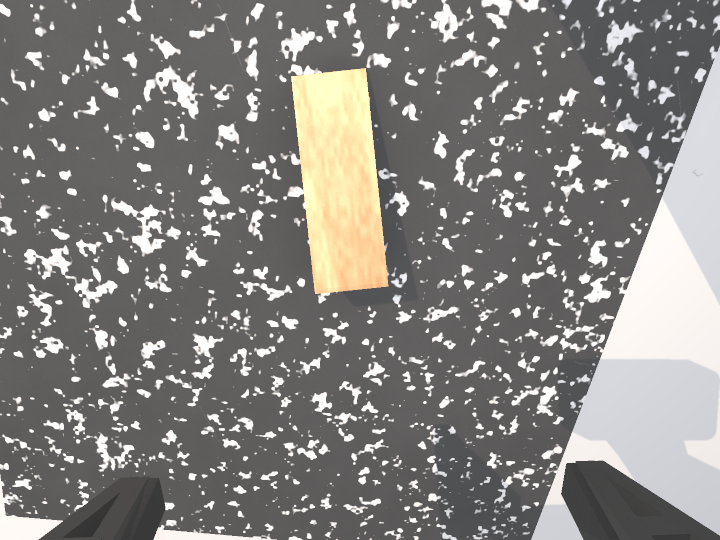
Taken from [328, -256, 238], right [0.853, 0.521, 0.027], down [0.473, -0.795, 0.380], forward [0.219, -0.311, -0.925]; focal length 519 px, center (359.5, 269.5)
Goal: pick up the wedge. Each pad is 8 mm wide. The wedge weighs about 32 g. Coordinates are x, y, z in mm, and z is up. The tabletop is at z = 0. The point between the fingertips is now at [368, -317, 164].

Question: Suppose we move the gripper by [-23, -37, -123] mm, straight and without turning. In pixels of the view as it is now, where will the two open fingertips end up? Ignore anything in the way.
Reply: [170, 300] and [349, 295]

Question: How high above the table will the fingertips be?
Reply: 41 mm

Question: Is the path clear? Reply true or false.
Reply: true
